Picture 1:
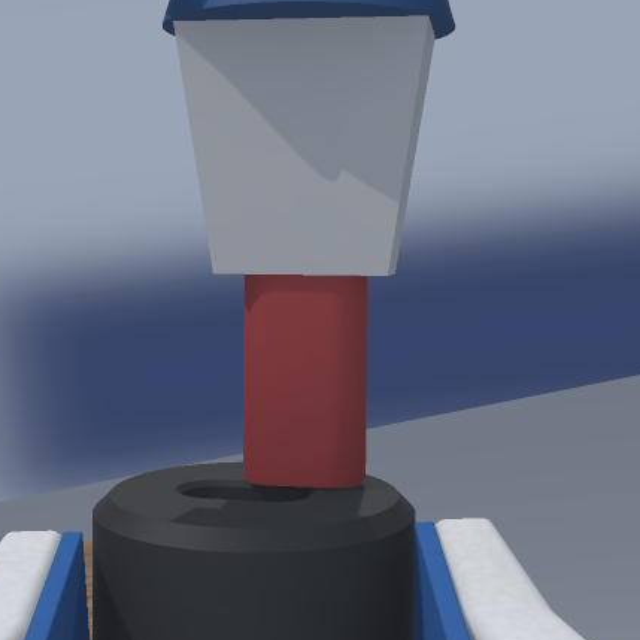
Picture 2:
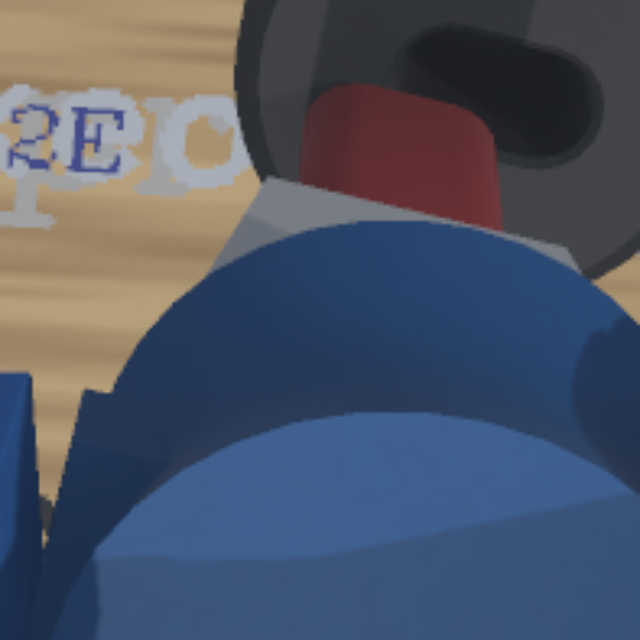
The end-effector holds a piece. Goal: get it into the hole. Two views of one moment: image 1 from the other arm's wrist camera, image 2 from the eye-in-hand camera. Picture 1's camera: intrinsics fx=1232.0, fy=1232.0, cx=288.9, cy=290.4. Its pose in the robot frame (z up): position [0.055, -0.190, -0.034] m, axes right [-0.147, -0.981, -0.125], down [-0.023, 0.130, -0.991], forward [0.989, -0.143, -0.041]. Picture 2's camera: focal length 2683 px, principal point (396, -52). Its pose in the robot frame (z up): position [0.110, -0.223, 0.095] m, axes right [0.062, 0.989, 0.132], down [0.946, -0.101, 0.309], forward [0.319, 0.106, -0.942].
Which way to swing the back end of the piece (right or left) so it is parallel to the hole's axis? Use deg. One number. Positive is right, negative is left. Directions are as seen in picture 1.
0
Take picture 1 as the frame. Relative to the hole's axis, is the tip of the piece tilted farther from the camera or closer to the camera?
Closer
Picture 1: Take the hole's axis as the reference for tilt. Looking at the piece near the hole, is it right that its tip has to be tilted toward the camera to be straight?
No
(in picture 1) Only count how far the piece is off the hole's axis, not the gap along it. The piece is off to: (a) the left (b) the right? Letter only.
b
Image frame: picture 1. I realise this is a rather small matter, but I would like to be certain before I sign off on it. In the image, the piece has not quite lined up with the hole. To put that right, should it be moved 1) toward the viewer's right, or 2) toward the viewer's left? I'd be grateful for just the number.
2
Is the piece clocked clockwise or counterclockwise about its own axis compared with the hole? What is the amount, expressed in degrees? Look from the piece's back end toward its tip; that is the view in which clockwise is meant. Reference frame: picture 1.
1° counterclockwise
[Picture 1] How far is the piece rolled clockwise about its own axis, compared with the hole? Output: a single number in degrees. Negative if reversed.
-1
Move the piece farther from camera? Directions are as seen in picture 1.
No
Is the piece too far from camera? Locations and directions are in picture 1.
Yes
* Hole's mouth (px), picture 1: (245, 490)
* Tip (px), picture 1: (304, 480)
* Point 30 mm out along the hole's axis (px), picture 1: (247, 175)
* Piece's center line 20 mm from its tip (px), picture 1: (306, 277)
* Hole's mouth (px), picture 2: (495, 97)
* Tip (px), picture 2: (399, 140)
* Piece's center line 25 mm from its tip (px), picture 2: (398, 315)
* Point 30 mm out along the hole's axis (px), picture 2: (515, 291)
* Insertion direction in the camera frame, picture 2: [0.00, -0.28, 0.96]
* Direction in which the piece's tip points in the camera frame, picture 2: [0.00, -0.30, 0.95]
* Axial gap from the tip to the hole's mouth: 0 mm
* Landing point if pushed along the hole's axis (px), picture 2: (399, 139)
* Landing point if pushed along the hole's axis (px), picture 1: (304, 483)
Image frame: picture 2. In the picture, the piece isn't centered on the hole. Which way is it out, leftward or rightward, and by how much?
Leftward, 6 mm
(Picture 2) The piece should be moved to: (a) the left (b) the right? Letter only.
b
